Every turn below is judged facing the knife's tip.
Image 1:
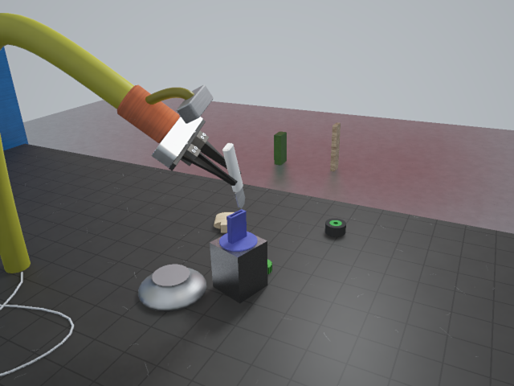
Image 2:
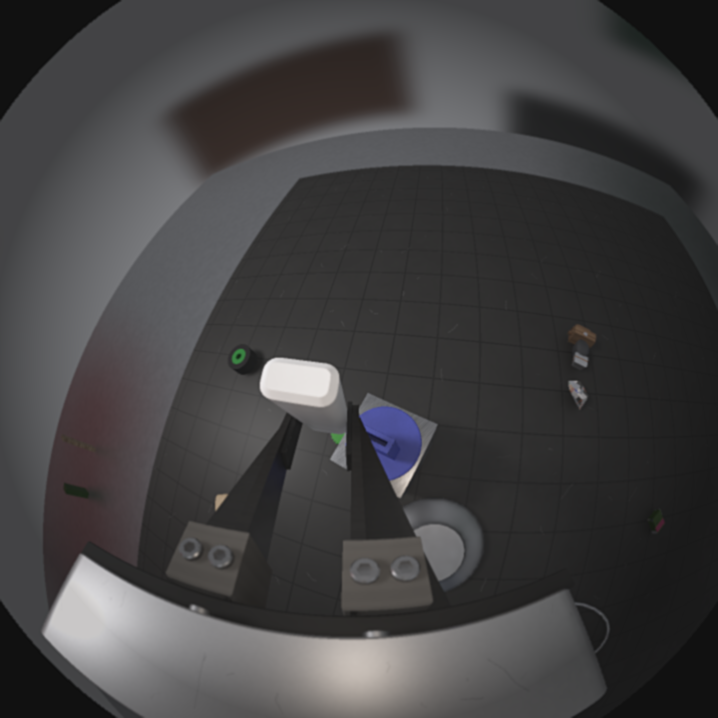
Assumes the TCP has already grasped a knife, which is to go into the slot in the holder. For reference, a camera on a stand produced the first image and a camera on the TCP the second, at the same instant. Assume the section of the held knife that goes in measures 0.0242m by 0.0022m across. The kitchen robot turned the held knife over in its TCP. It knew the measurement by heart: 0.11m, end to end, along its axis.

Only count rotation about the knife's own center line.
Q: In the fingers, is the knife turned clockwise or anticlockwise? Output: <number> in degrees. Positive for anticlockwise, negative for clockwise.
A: 9
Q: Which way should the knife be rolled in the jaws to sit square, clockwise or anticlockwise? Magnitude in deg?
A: clockwise, 9°
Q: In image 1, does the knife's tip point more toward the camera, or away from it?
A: away
